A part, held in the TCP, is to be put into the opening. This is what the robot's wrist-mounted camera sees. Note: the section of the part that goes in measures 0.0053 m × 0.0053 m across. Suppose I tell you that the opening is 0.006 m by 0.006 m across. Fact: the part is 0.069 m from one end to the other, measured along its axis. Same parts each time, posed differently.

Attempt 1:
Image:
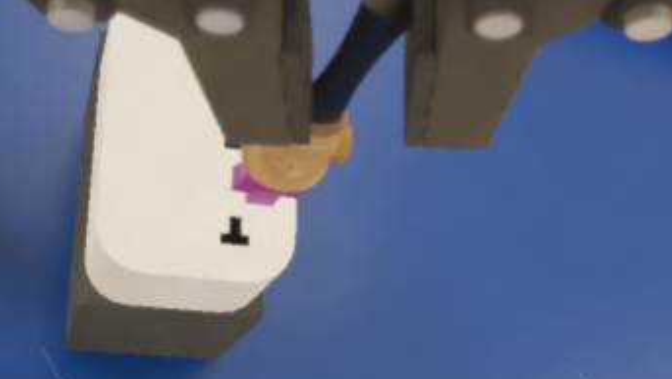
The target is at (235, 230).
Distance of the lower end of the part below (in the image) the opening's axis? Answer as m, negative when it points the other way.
-0.0015
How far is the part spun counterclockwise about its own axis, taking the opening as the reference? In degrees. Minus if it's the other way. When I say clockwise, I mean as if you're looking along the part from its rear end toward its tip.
0
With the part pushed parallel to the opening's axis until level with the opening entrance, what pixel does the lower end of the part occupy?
(235, 223)
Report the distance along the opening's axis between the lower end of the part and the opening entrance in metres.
0.0196 m

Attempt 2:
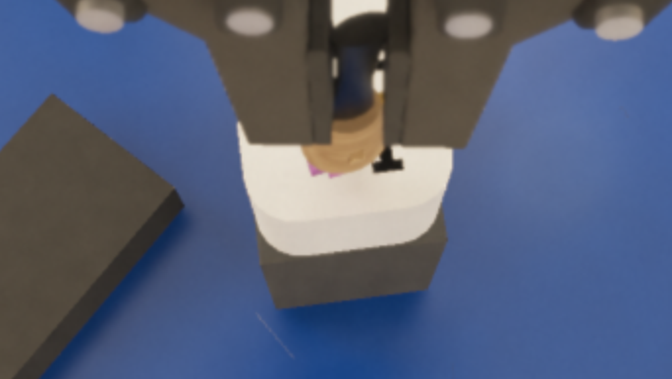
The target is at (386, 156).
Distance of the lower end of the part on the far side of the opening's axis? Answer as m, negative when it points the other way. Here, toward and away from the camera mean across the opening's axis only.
-0.0024
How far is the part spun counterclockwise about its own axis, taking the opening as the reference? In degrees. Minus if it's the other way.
+10
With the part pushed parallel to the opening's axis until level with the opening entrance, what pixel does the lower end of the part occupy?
(338, 166)
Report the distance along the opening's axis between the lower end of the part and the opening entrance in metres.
0.0028 m

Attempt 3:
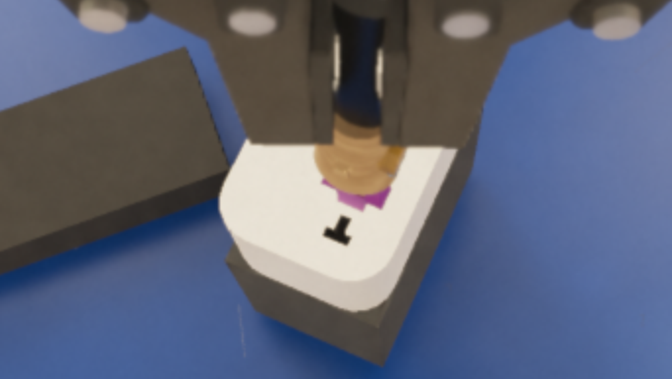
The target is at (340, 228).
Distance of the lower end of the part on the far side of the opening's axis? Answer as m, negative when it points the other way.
-0.0027
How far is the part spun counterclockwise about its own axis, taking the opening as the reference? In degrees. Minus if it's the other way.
0
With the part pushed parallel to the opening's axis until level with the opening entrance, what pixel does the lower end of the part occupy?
(361, 237)
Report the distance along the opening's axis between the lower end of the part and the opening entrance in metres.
0.0266 m

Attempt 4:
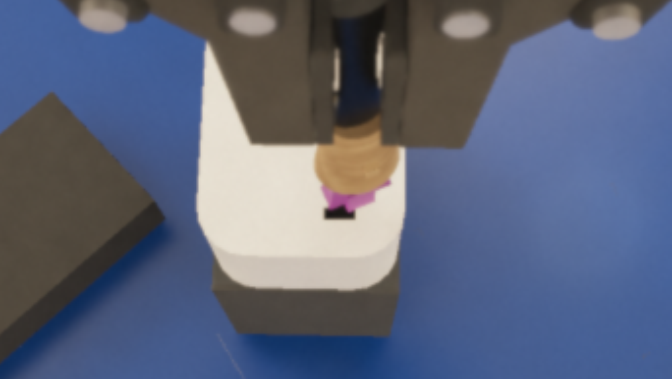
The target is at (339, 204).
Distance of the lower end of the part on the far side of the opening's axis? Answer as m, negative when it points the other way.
-0.0001
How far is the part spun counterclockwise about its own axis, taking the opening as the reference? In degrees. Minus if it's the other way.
+24
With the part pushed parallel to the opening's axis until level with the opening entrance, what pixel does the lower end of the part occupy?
(355, 204)
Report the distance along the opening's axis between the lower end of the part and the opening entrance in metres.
0.0061 m
